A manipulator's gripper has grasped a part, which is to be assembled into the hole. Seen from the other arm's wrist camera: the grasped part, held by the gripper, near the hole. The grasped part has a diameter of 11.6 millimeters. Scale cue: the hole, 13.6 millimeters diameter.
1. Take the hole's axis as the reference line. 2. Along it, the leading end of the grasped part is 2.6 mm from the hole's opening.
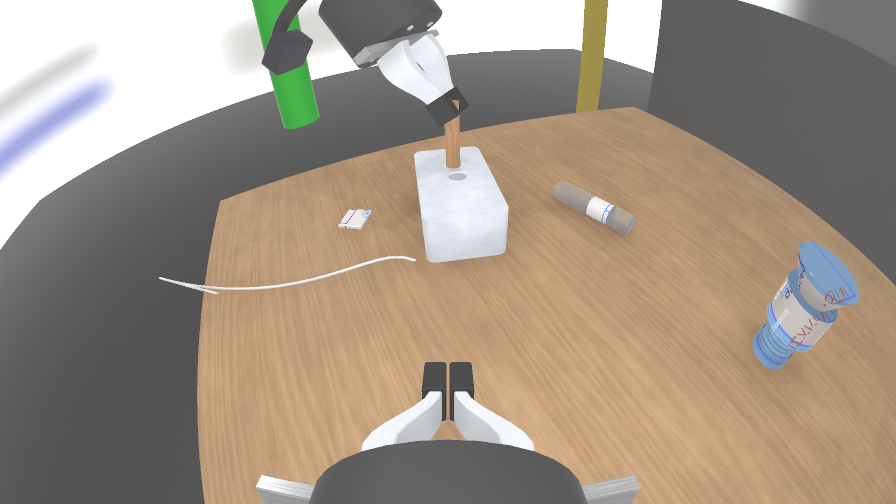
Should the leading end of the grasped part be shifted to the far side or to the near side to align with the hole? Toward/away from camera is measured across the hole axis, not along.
Near side

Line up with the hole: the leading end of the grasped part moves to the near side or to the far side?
Near side

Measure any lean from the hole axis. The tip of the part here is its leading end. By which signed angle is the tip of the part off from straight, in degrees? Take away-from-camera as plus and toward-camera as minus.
-4.7°

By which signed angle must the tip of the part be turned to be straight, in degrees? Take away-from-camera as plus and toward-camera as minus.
+4.7°

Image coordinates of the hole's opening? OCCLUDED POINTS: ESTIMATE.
(457, 175)

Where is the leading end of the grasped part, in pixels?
(453, 165)

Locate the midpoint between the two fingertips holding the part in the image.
(454, 115)

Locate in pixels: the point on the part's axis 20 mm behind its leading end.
(452, 142)

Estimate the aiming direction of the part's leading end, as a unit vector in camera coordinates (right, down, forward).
[0.03, 0.80, 0.59]

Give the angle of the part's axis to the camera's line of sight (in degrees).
67.8
